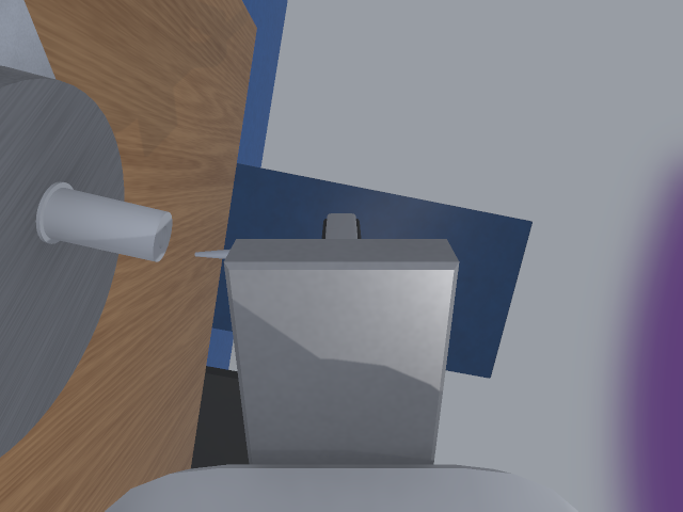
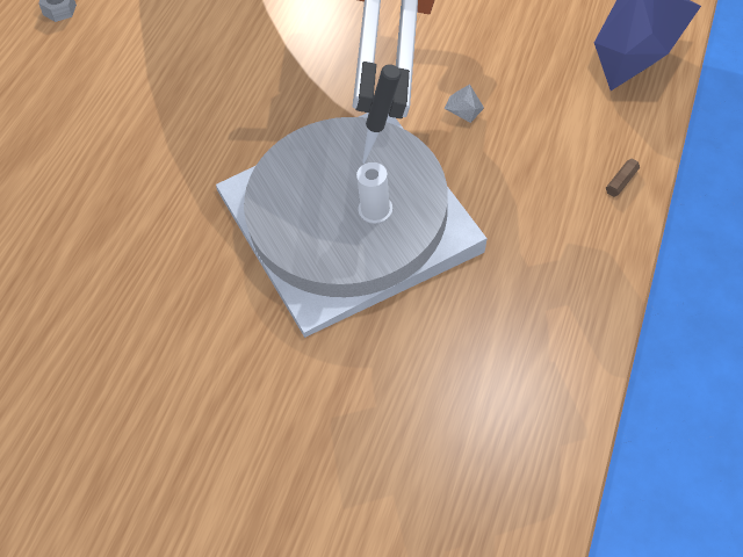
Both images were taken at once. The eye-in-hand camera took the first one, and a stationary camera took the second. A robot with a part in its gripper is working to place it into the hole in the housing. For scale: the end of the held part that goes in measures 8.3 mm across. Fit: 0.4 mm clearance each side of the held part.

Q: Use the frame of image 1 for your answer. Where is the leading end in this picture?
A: (195, 254)
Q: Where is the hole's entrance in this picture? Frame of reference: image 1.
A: (163, 237)
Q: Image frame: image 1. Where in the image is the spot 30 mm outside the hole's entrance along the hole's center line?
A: (238, 254)
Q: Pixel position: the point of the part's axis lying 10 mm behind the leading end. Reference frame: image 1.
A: (220, 254)
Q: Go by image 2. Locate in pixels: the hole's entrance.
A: (371, 174)
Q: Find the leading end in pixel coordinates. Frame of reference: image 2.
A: (363, 162)
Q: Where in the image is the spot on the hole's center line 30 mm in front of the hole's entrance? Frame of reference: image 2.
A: (368, 146)
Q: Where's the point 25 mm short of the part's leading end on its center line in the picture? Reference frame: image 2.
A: (370, 139)
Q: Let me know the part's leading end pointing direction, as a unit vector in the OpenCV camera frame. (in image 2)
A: [-0.18, 0.48, 0.86]
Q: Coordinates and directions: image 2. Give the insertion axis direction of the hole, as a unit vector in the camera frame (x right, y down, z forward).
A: [0.07, 0.51, 0.86]
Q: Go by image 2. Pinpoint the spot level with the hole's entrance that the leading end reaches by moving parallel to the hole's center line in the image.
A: (365, 174)
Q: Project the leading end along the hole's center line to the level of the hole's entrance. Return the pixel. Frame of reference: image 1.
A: (162, 246)
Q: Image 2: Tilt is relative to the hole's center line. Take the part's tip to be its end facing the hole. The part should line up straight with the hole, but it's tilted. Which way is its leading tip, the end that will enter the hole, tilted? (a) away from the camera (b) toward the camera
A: a
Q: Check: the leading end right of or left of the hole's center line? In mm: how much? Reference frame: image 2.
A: 4.5 mm left
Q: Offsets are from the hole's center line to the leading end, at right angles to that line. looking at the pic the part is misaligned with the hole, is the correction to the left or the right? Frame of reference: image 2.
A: to the right
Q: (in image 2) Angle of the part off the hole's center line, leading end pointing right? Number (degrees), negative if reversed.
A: -14
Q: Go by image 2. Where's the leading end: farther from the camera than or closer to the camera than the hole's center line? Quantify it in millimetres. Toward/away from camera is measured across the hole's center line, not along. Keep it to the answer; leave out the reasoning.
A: 0.5 mm farther
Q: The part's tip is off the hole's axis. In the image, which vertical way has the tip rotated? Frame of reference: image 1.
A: Down
